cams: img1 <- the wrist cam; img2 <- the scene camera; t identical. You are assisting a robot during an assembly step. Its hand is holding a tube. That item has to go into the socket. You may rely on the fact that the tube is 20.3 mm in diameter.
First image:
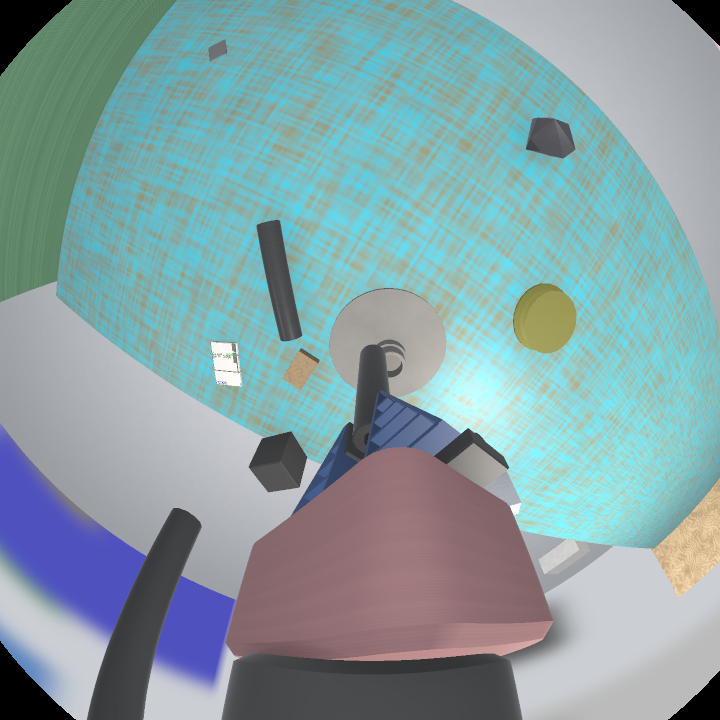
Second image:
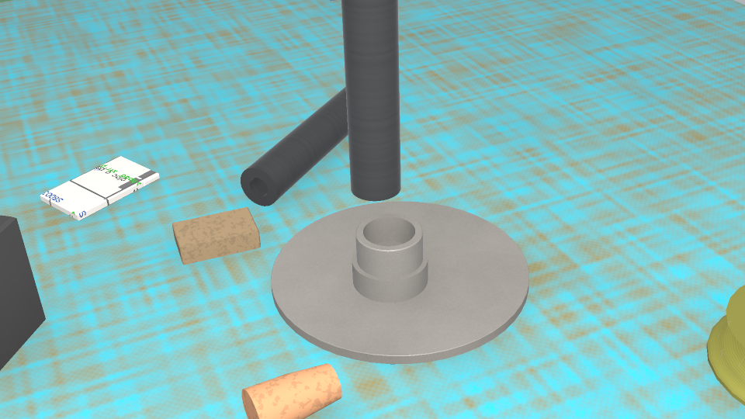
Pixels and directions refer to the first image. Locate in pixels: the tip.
(372, 356)
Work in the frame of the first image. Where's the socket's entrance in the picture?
(390, 366)
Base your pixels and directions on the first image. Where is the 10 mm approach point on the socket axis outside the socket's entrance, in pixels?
(391, 371)
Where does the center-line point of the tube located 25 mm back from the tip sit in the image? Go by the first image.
(372, 370)
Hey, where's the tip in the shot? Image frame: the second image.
(375, 187)
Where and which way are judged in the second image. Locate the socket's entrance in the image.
(389, 231)
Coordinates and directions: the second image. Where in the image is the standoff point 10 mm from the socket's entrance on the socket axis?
(388, 209)
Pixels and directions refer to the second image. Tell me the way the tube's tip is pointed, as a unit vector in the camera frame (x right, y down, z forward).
[0.03, 0.84, 0.54]
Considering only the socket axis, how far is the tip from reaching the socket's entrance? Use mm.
8.6 mm
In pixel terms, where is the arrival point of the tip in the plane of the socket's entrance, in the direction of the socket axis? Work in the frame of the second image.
(376, 205)
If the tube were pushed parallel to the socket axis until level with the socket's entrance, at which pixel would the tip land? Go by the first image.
(372, 352)
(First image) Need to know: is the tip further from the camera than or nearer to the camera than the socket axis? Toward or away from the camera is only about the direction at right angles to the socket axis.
Nearer
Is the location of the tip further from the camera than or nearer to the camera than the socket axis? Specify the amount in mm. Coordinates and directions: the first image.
Nearer, 13.9 mm
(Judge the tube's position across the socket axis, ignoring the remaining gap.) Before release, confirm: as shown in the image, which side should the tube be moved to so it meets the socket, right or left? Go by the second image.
Right
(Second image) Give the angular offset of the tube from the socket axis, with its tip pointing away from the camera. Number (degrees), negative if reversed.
0
